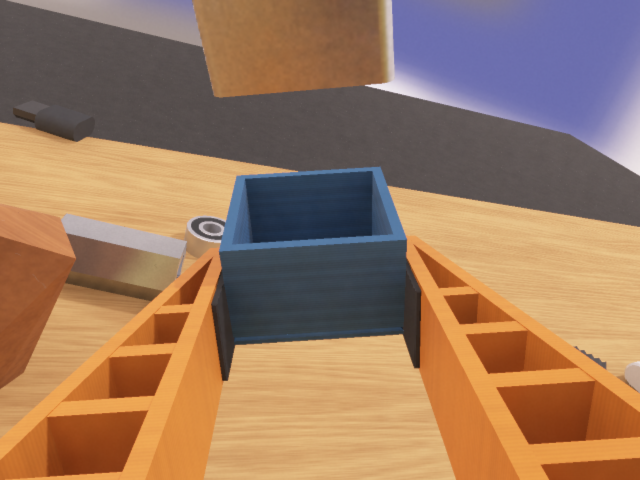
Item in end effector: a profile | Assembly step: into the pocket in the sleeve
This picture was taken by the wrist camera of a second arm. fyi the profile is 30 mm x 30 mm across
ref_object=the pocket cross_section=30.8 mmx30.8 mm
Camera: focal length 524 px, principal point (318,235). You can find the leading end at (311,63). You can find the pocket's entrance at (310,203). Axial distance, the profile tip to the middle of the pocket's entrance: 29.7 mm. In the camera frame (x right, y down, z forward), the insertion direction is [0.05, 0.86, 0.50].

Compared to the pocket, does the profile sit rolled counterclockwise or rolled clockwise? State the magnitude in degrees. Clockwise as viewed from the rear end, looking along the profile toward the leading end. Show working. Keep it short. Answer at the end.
Across its leading end, its midline runs from (232,71) to (393,56)
Matched to the pocket, that would run from (230,74) to (392,52)
So it's rolled about 9° clockwise
Final answer: Clockwise, 9°

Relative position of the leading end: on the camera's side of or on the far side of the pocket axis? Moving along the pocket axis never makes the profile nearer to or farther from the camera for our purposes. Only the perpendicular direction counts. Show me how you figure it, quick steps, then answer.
Leading end at (311,63), pocket at (310,203)
Gap along the axis ≈ 29.7 mm
Pushed straight in, it lands at (318,207)
Its miss has a component of 5.1 px towards the camera
Scale that way ≈ 2.11 px/mm
Offset = 5.1 / 2.11 = 2.4 mm
Final answer: Camera's side

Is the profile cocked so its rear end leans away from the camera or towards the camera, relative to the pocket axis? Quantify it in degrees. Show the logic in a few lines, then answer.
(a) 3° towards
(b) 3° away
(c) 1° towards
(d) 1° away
If it were straight, the profile would be seen about 78° from end-on
It's seen about 75° from end-on
Its rear end leans 78 - 75 = 3° towards the camera, so its leading end points away from the camera
Final answer: a

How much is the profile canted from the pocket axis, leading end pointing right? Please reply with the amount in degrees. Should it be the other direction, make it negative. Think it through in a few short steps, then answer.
Leading end at (311,63)
10 mm back along its center line: (303,5)
If it were straight, that would be at (308,4)
The difference has a component of 4.2 px left
At about 5.76 px/mm, that's 4.2 / 5.76 = 0.7 mm
Its rear end leans asin(0.7 / 10) = 4° that way, so its leading end points right
Final answer: 4

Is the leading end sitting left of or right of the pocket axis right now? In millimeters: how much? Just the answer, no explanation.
Right, 1.8 mm
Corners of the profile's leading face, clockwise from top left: (249,50), (392,35), (395,82), (210,98)
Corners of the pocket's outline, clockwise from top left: (244,178), (372,170), (393,234), (231,244)
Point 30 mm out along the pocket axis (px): (301,59)
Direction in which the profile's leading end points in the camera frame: [0.12, 0.83, 0.55]
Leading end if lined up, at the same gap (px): (301,61)
